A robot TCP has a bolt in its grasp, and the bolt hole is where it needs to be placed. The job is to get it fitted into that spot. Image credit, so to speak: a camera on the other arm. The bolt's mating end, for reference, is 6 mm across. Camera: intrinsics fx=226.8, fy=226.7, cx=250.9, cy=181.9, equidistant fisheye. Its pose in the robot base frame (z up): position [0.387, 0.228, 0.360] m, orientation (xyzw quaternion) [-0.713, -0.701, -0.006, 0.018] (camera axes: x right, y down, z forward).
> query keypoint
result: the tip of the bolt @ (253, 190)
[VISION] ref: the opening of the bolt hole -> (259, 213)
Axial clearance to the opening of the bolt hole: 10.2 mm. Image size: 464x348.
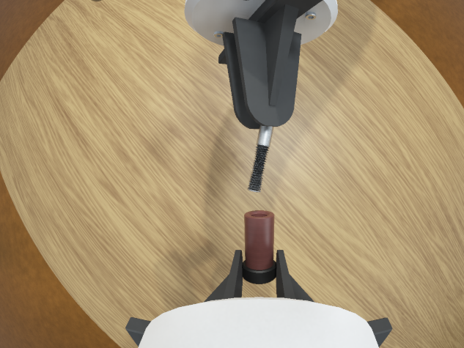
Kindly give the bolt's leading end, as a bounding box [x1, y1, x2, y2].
[247, 189, 260, 192]

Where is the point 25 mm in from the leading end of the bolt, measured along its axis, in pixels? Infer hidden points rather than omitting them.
(265, 132)

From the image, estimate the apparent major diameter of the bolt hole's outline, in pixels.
17 px

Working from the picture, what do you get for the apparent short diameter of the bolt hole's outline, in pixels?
5 px

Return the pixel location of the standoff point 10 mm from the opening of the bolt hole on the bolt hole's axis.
(259, 191)

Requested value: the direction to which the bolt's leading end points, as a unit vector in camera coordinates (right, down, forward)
[-0.20, 0.98, 0.09]

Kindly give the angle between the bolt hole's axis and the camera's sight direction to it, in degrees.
74°

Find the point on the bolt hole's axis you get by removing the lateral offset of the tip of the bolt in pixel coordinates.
(259, 190)

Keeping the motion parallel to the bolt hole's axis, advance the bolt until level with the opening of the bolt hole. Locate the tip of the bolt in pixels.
(253, 214)

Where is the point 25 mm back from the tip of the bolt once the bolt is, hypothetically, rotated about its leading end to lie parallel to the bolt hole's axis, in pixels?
(253, 130)

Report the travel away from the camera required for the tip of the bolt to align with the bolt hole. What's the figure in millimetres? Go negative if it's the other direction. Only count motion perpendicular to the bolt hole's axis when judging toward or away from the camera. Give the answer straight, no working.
1

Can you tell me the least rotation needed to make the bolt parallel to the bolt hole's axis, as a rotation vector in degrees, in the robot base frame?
[2, 2, 12]

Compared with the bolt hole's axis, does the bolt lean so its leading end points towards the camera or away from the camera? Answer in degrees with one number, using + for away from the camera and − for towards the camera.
-3

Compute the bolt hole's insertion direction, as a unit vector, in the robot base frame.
[0.99, 0.00, -0.15]
